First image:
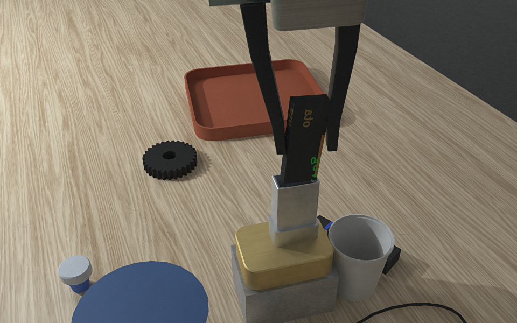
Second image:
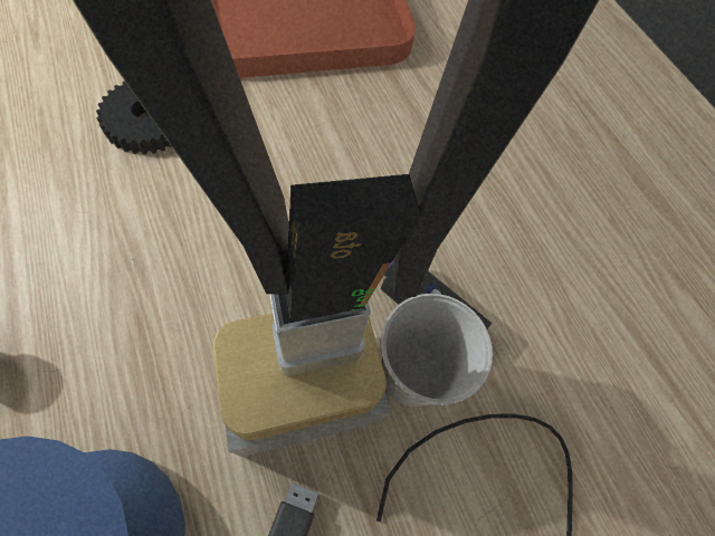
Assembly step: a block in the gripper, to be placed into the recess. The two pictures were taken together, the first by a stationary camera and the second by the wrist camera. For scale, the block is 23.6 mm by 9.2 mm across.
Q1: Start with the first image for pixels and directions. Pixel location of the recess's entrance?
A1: (295, 178)

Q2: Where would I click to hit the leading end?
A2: (298, 178)

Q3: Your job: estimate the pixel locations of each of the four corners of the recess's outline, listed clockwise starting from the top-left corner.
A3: (276, 176), (310, 171), (315, 180), (280, 186)

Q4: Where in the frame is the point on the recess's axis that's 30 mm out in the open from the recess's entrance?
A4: (297, 143)

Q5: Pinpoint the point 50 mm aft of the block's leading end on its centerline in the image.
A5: (307, 119)

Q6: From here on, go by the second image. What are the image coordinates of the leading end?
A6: (324, 300)

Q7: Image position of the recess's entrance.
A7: (319, 299)

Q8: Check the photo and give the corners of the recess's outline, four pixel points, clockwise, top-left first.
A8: (277, 291), (353, 277), (361, 307), (283, 323)

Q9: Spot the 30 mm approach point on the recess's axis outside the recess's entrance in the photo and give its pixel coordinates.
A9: (321, 258)

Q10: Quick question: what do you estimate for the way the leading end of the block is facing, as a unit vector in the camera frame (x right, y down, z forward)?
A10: [-0.15, 0.37, 0.92]

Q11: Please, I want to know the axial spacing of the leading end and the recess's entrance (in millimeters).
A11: 1.1 mm

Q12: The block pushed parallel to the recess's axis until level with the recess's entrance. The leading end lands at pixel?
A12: (324, 302)

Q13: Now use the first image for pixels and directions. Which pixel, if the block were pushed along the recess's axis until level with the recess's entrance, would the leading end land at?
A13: (298, 179)

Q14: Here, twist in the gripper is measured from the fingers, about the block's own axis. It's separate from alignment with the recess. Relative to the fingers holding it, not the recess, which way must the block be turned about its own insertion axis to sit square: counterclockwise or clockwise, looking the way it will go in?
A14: Clockwise

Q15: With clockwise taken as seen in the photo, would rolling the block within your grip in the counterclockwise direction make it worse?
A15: Yes

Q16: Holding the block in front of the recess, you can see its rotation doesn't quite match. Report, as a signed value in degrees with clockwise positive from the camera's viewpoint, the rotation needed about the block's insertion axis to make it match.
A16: -2 degrees

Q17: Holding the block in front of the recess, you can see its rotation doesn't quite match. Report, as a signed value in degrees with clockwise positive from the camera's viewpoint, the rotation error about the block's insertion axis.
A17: +2 degrees

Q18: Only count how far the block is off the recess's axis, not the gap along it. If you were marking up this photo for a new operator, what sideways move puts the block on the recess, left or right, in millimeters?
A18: Left, 1.7 mm

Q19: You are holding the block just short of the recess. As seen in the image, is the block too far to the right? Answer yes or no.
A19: Yes

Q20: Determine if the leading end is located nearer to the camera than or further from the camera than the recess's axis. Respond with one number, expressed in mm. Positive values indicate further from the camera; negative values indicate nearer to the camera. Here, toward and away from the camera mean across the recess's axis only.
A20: -0.7

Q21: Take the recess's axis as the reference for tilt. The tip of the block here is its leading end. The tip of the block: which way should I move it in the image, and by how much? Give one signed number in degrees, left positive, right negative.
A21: -4°

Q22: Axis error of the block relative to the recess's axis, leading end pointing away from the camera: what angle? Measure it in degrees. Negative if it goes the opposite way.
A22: 3

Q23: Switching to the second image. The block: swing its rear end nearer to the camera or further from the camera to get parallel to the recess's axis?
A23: further

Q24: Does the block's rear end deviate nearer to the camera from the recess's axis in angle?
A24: yes
